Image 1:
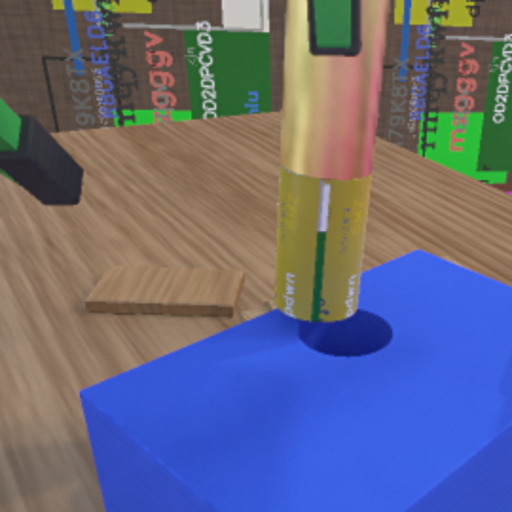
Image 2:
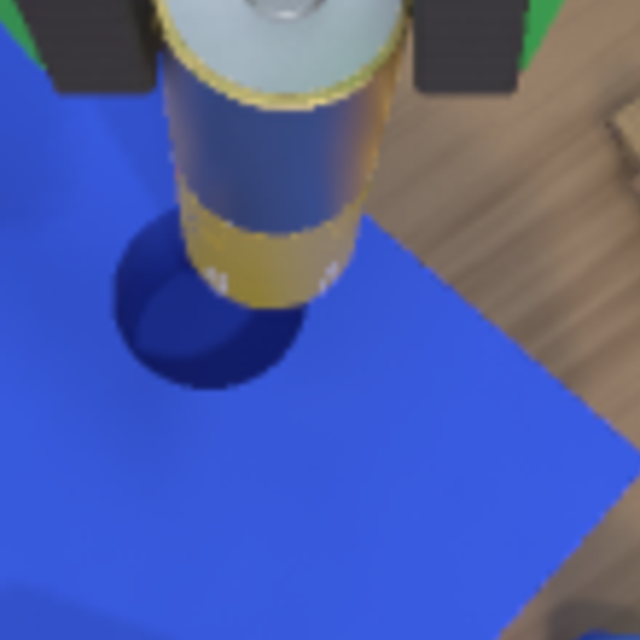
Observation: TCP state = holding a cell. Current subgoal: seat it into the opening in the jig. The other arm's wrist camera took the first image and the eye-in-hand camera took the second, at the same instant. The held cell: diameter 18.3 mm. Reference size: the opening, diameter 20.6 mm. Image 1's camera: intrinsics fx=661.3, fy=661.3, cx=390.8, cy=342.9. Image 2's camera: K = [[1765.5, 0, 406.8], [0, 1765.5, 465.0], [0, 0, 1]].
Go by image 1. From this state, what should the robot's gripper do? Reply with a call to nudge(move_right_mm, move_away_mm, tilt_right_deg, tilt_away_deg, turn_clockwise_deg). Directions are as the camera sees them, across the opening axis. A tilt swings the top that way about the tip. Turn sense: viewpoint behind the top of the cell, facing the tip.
nudge(6.5, -6.8, -3, -3, 0)
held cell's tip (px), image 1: (316, 304)
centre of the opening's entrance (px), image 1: (345, 330)
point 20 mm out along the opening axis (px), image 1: (348, 245)
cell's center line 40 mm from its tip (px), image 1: (329, 117)
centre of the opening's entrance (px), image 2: (210, 294)
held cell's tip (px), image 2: (270, 224)
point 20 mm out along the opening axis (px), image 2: (195, 236)
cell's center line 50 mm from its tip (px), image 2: (279, 55)
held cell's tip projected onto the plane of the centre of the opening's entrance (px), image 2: (271, 232)
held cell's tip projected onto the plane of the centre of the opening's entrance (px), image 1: (316, 314)
